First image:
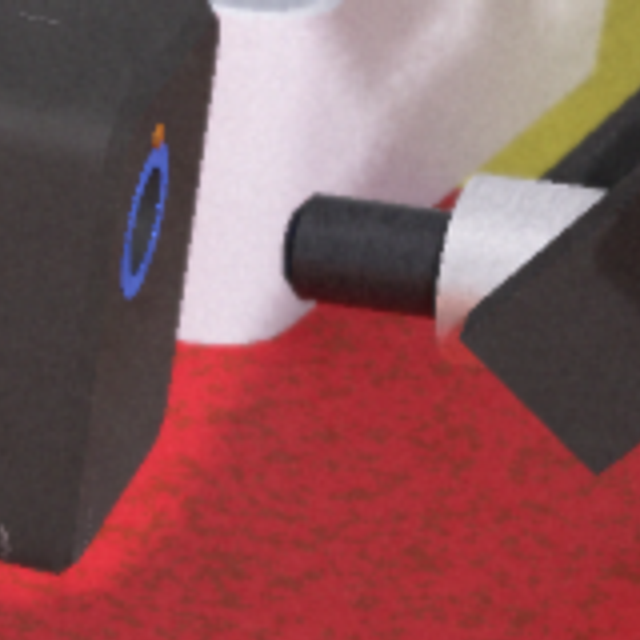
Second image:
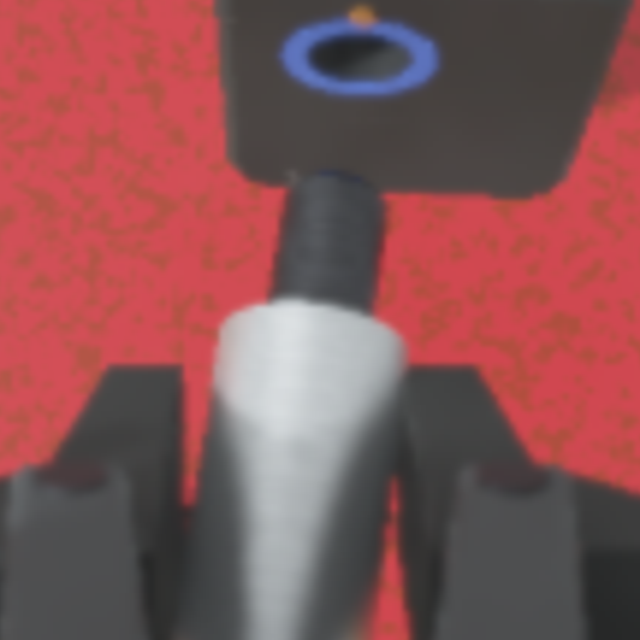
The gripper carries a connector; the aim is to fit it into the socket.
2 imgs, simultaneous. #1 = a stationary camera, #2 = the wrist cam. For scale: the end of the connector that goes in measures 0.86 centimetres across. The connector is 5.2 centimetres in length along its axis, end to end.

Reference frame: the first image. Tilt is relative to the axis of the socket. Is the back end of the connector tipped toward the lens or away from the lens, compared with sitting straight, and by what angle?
Toward the lens, 7°

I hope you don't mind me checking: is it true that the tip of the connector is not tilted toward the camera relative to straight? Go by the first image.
Yes

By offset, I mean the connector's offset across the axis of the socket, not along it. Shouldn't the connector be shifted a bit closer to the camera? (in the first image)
No

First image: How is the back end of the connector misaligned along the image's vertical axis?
Tilted up

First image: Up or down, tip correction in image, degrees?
Up 4°

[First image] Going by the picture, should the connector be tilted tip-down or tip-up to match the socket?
tip-up
